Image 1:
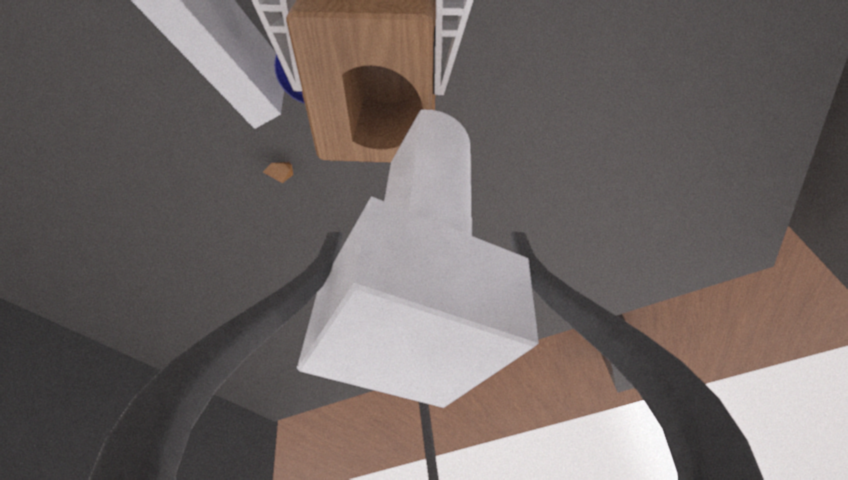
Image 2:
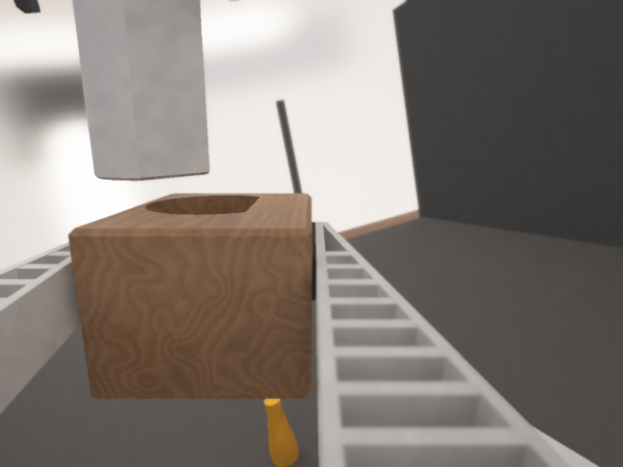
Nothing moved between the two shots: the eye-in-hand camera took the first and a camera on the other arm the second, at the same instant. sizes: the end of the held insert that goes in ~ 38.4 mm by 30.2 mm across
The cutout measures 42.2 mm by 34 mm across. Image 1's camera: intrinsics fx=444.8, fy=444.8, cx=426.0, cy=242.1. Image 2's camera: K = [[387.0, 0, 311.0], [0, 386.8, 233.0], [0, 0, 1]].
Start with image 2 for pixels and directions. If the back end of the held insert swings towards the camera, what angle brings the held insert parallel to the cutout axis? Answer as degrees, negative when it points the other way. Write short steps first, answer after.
If it were straight, the held insert would be seen about 86° from end-on
It's seen about 86° from end-on
Its back end leans 86 - 86 = 0°
Final answer: 0

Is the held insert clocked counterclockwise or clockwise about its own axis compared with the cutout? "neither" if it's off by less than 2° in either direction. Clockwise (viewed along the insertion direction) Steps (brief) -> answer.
Across its tip, its midline runs from (110, 180) to (192, 173)
Matched to the cutout, that would run from (133, 181) to (173, 172)
So it's rolled about 27° clockwise
Final answer: Clockwise

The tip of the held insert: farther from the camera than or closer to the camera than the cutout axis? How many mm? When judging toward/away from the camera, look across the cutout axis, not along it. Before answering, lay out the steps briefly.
Image 2: tip at (156, 176), cutout at (214, 203)
Image 1: tip at (427, 146), cutout at (375, 110)
Let g be the gap along the axis, d the offset away from image 2's camera, and s the offset to the right in image 2
s ≈ -18.3 mm
In image 2 it looks 10.2 mm out along the axis: 0.99 g + 0.14 d + 0.01 s = 10.2
In image 1 it looks 8.7 mm out along the axis: 0.55 g + 0.69 d + 0.47 s = 8.7
Solving: g = 7.8 mm, d = 18.8 mm
Final answer: 18.8 mm farther

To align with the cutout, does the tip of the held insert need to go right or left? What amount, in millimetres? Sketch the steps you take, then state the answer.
Tip at (156, 176), cutout at (214, 203)
Gap along the axis ≈ 7.8 mm
Pushed straight in, it lands at (157, 198)
Its miss has a component of 56.1 px left
Scale that way ≈ 3.06 px/mm
Offset = 56.1 / 3.06 = 18.3 mm
Final answer: 18.3 mm right
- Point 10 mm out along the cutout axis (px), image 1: (372, 123)
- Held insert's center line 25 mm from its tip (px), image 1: (424, 182)
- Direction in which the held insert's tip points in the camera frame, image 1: [0.06, -0.75, 0.66]
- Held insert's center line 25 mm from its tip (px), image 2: (149, 102)
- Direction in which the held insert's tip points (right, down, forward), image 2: [0.00, 0.97, 0.22]
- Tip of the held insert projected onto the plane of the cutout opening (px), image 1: (428, 135)

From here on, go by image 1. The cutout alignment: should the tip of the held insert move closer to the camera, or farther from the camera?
Closer
